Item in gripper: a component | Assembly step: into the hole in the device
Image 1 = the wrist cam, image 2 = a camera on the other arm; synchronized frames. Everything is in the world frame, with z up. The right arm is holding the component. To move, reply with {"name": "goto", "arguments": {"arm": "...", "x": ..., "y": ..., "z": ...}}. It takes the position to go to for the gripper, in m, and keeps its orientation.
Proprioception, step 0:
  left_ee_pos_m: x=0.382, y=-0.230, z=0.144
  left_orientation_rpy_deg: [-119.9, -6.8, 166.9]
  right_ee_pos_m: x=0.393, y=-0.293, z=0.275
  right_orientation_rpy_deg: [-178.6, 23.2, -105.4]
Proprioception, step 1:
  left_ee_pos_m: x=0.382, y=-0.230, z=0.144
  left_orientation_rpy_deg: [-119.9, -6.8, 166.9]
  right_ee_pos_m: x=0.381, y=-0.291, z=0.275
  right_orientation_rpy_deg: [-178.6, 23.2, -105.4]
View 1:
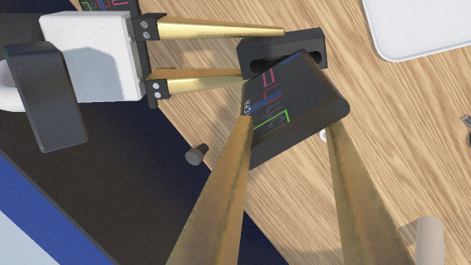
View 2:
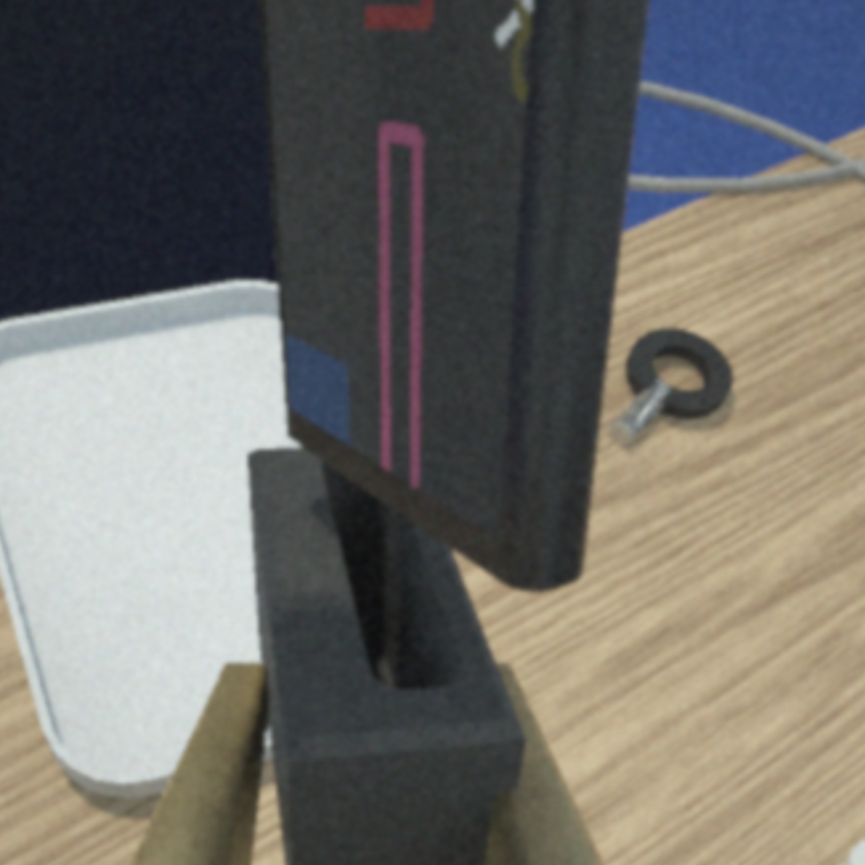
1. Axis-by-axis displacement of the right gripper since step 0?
x=-0.012, y=0.002, z=0.000
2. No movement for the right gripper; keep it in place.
{"name": "goto", "arguments": {"arm": "right", "x": 0.381, "y": -0.291, "z": 0.275}}
